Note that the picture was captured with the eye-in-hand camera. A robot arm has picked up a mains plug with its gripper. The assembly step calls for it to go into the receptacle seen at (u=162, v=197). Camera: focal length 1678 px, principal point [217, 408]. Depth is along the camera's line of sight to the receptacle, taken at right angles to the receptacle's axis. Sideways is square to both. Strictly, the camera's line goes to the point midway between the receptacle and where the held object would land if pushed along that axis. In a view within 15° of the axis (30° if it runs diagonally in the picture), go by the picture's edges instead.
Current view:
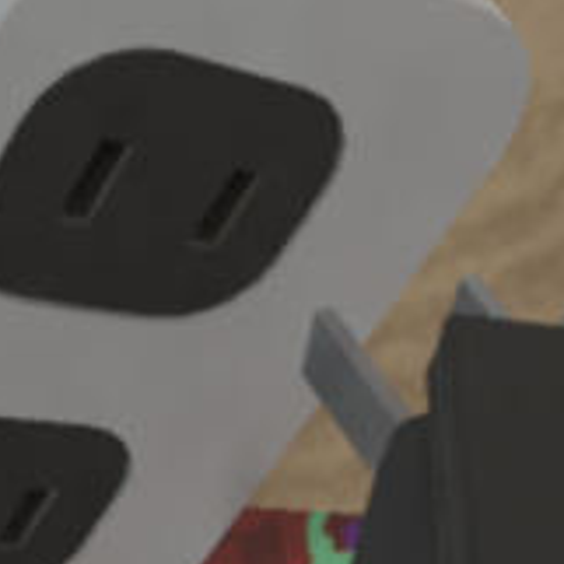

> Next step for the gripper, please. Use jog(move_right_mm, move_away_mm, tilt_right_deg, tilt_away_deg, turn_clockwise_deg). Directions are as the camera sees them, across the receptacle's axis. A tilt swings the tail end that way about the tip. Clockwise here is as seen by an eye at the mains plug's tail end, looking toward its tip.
jog(-9.0, -10.2, -2, 1, 24)
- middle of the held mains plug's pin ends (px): [386, 320]
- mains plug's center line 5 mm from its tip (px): [419, 363]
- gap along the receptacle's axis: 14.1 mm
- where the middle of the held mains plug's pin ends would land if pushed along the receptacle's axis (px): [304, 204]
